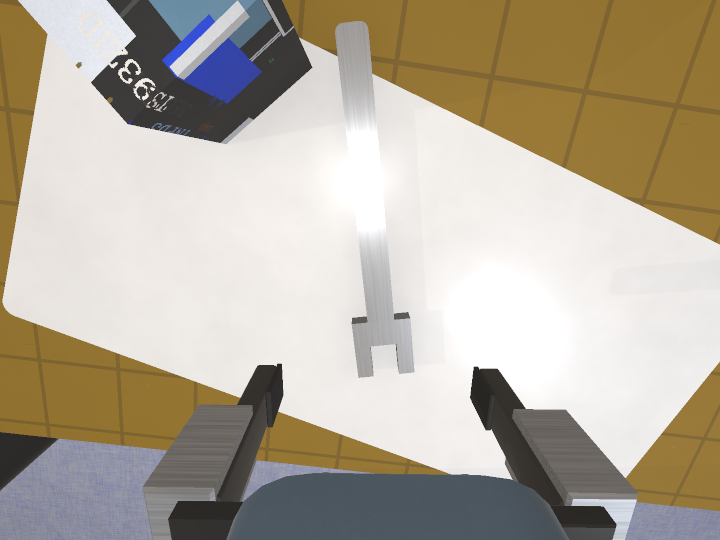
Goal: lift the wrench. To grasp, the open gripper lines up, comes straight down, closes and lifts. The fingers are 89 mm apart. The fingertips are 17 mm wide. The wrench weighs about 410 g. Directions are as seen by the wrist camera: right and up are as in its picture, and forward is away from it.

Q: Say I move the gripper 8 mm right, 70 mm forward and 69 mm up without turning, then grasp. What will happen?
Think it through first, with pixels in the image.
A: Open fingertips: (317, 244) and (450, 246)
Their height above the table: 6 mm
Way in: clear.
The fingers overlap it by 5 mm from their tips.
Width at the pads: 20 mm
Once gripped, the pads press on it about 5° from head-on.
Weight: about 410 g
Center of mass: (372, 236), 6 mm horizontally from the middle of where it's gripped
The pads can hold that.
Answer: It's held firmly, and lifts cleanly.
